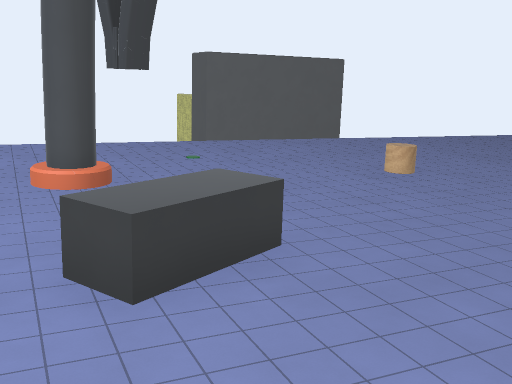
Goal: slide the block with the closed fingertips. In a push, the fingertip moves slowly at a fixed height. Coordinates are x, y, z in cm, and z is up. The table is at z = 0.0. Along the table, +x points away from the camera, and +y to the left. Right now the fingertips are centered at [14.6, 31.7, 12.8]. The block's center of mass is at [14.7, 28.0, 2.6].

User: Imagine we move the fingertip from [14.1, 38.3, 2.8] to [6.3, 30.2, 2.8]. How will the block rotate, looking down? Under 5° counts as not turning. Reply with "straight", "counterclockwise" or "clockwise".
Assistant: counterclockwise
